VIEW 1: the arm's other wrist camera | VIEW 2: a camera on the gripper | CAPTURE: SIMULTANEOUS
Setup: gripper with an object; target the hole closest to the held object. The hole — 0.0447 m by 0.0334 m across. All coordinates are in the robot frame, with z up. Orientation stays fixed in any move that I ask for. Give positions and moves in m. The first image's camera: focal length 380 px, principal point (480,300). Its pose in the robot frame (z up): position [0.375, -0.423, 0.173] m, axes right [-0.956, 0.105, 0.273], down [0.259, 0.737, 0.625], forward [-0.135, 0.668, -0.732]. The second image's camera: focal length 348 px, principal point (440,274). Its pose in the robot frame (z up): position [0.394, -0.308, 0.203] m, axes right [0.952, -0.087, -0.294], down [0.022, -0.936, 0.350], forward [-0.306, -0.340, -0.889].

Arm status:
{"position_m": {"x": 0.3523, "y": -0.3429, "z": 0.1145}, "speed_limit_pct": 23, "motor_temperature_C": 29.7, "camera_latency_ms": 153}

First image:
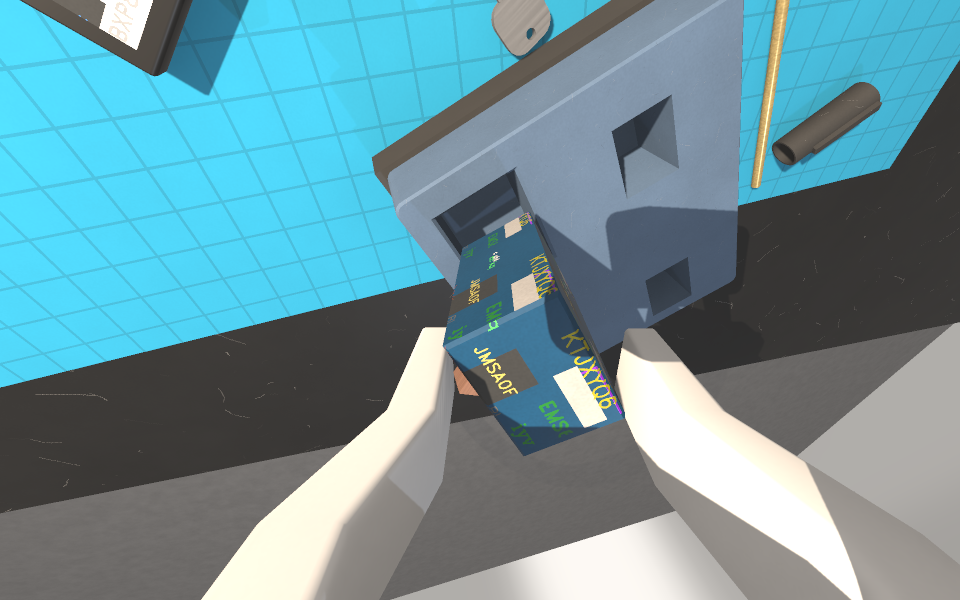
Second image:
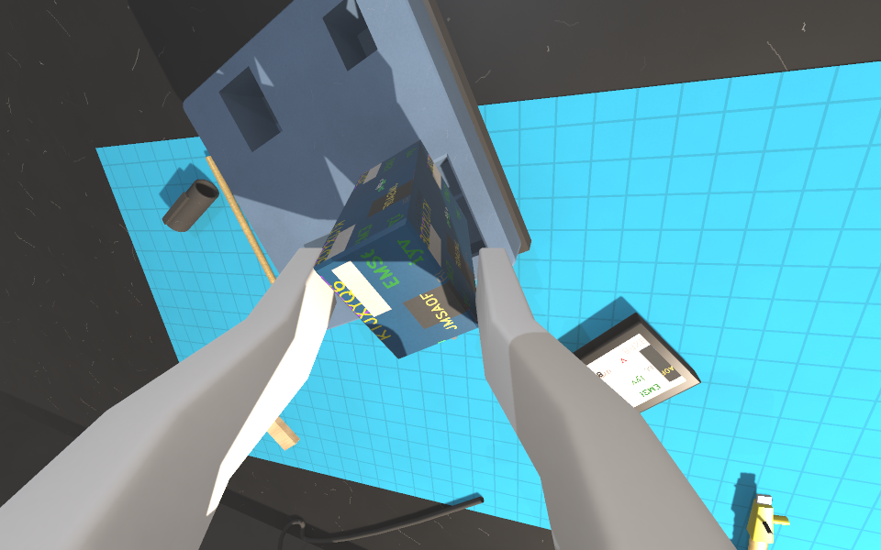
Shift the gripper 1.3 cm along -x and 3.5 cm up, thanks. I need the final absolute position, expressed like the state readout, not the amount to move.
{"x": 0.3393, "y": -0.3429, "z": 0.1495}

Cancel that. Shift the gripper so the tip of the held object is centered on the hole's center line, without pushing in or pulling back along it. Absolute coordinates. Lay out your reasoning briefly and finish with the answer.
Now at {"x": 0.3523, "y": -0.3429, "z": 0.1145}
Move by {"x": 0.0046, "y": -0.0113, "z": 0.0000}
x: 0.3523 + 0.0046 = 0.3569
y: -0.3429 - 0.0113 = -0.3542
z: 0.1145 + 0.0000 = 0.1145
=> {"x": 0.3569, "y": -0.3542, "z": 0.1145}
